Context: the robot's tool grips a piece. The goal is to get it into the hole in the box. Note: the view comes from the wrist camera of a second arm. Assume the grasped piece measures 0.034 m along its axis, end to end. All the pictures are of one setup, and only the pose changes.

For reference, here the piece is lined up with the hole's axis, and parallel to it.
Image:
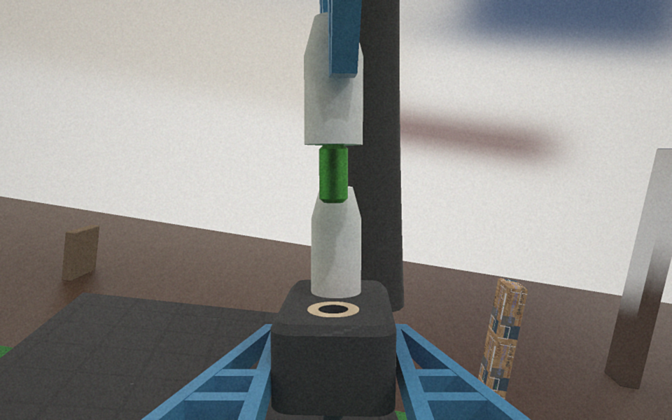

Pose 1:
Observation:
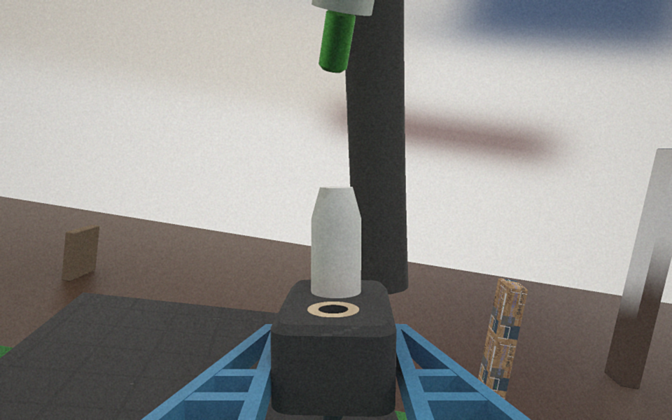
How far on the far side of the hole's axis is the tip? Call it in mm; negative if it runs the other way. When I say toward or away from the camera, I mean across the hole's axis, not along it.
2.5
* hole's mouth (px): [333, 309]

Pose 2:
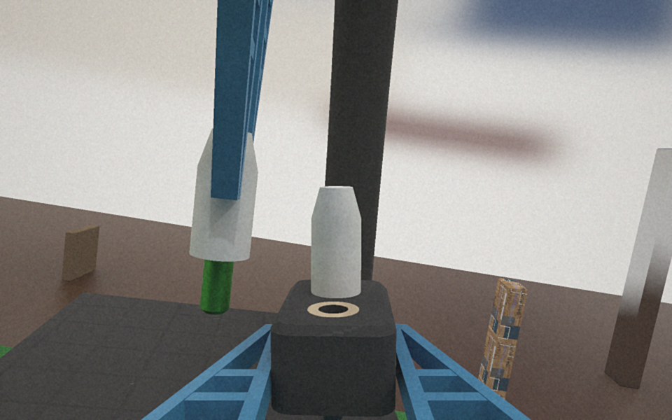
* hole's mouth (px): [333, 309]

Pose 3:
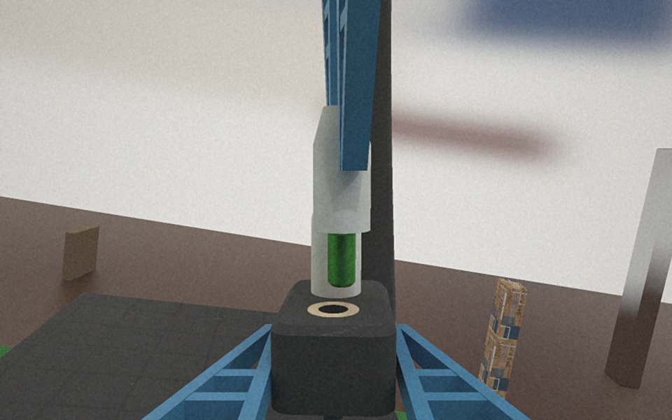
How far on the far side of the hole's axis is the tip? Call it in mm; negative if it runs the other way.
0.2
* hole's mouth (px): [333, 309]

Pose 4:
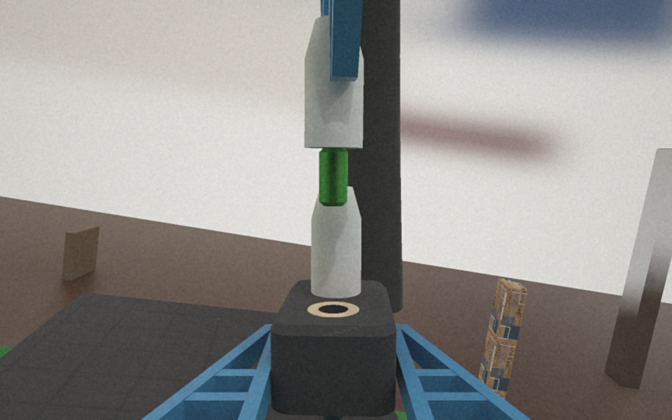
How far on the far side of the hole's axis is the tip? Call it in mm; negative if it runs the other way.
-0.2
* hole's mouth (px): [333, 309]

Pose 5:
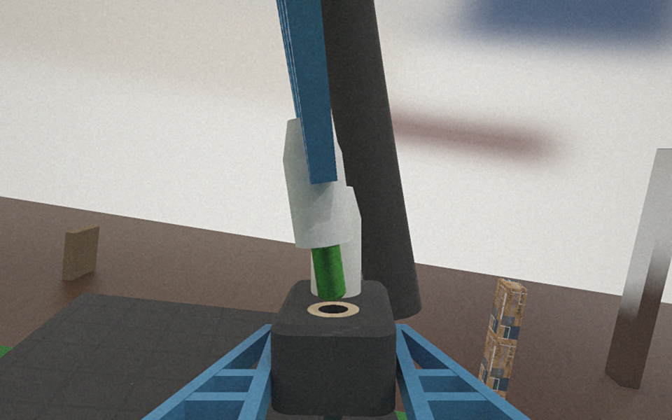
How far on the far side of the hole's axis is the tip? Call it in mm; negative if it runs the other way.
-1.9
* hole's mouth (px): [333, 309]

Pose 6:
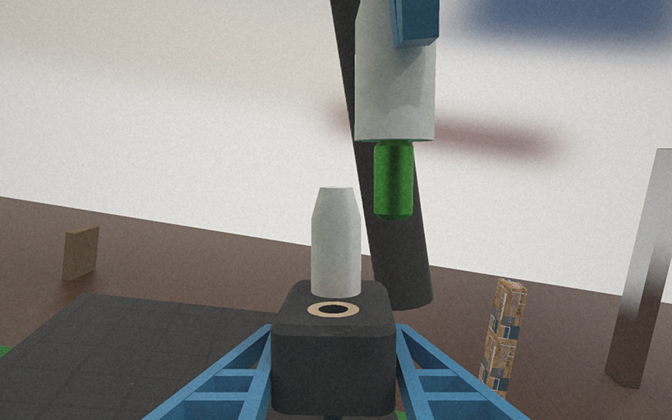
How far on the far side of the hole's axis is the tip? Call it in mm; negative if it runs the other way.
-23.6
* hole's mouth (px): [333, 309]

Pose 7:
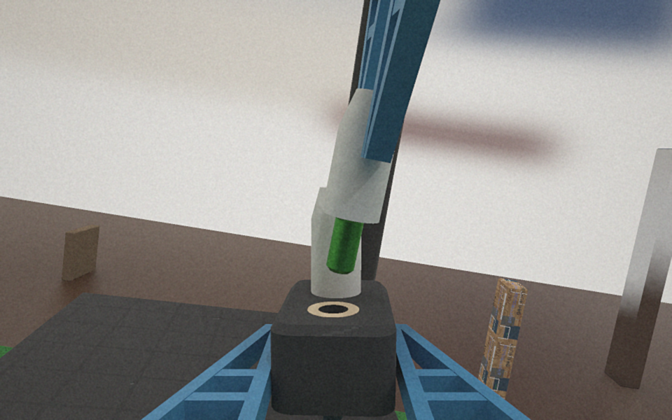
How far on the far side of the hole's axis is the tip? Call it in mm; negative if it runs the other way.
-0.7
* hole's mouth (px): [333, 309]
